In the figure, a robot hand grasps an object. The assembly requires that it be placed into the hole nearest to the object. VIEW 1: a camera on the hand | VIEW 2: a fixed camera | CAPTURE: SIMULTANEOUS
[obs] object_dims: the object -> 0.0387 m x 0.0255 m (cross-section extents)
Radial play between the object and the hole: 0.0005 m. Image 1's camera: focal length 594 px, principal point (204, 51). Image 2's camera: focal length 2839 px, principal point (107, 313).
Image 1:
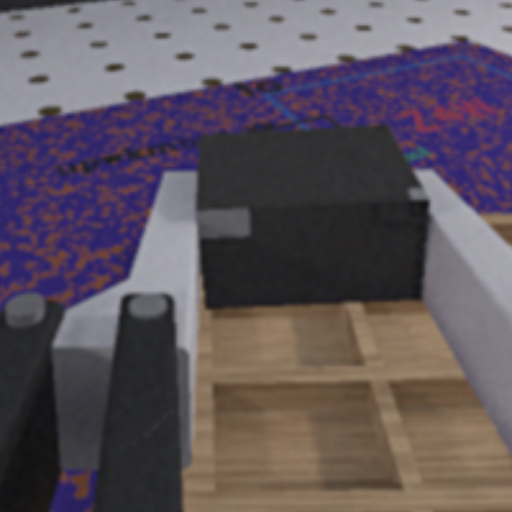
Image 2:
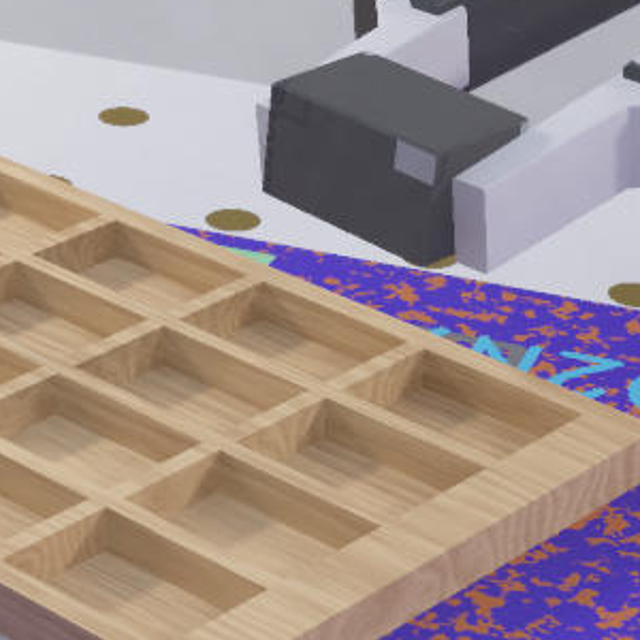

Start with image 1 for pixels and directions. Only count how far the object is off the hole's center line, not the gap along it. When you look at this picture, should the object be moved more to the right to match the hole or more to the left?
right
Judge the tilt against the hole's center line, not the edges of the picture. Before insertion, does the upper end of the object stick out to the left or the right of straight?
left
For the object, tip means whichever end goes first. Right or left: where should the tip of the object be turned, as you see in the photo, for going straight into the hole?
left
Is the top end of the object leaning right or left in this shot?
Left.
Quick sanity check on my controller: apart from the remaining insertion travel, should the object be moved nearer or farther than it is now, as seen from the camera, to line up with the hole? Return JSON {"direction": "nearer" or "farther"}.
{"direction": "farther"}
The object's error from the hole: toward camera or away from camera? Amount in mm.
Toward camera, 2 mm.
